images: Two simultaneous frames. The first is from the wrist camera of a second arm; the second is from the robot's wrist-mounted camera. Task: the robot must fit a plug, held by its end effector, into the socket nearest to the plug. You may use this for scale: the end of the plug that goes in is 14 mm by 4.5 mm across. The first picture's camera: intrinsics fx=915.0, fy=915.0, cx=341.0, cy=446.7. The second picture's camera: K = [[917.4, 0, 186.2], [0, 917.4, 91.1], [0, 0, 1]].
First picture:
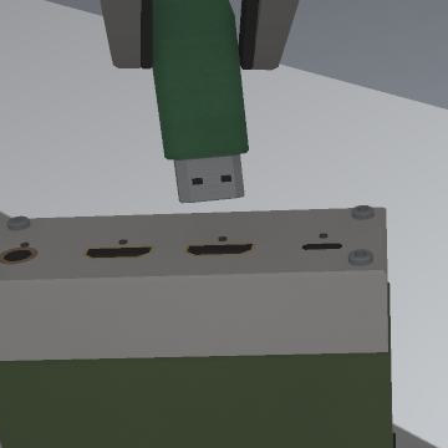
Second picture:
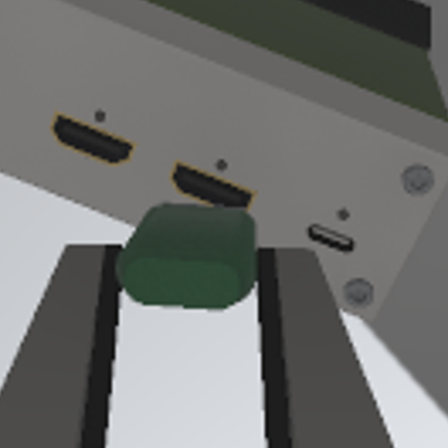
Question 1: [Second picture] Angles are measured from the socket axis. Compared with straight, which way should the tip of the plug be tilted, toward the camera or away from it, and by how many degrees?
Toward the camera, 16°
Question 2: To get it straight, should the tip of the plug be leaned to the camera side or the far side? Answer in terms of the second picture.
Lean it 16° to the camera side.
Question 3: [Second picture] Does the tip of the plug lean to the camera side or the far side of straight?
It leans to the far side, by 16°.
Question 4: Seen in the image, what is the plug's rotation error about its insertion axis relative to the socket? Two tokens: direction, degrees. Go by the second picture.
anticlockwise 19
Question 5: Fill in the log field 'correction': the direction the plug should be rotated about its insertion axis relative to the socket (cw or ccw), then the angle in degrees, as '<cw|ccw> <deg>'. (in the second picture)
cw 19
